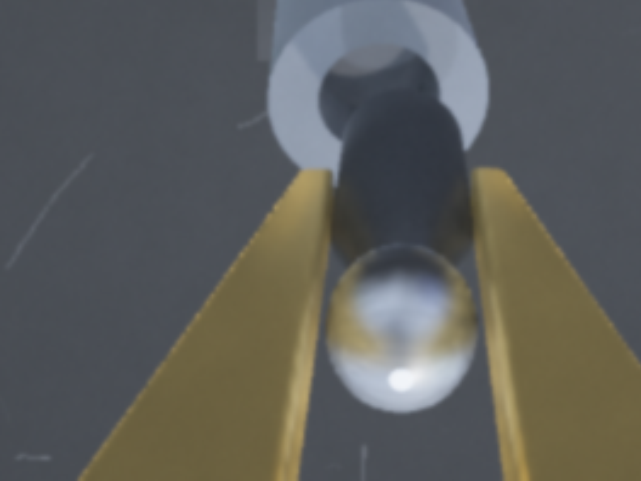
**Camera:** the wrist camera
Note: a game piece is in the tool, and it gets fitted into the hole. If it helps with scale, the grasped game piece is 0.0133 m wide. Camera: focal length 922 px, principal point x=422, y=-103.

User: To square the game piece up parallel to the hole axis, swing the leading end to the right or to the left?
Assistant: Left

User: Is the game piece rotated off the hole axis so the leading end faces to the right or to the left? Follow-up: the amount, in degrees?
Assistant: Right, 5 degrees

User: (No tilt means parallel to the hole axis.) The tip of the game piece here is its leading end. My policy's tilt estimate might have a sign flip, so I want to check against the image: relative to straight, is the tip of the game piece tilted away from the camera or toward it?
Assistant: The tip is tilted away from the camera.

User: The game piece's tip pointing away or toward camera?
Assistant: away

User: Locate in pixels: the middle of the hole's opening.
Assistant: x=379, y=98

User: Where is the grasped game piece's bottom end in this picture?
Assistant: x=402, y=143

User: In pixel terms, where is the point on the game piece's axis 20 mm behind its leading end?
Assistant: x=402, y=250

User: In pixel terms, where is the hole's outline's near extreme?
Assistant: x=371, y=44

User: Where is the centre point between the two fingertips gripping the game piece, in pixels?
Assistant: x=402, y=191

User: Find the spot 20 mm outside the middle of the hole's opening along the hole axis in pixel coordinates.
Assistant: x=393, y=203

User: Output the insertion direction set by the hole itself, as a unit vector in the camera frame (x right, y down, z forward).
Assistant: [-0.11, -0.31, 0.94]

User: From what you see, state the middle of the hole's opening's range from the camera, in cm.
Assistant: 11.3 cm

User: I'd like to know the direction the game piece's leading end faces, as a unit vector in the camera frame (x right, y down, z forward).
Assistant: [-0.02, -0.22, 0.98]

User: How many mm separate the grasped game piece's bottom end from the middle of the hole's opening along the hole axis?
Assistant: 9 mm

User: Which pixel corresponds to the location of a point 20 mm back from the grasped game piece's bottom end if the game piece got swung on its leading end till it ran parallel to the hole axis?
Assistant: x=422, y=269

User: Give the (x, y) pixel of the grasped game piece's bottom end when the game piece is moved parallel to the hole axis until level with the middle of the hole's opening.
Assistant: x=395, y=98
